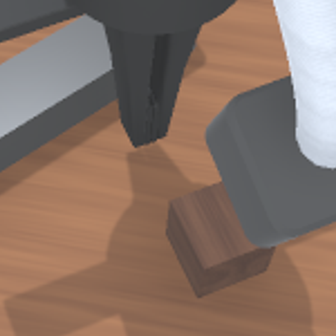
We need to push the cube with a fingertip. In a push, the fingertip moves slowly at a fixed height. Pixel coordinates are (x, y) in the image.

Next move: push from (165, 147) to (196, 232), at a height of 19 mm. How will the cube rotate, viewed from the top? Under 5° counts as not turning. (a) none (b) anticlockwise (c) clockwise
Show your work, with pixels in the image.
In the image, it goes mostly down.
The center of mass is at (219, 236). Projected to the push's height, it's at (220, 231).
The push's line passes left of the center of mass.
Pushing down, left of the center of mass, turns it counterclockwise.
Answer: b
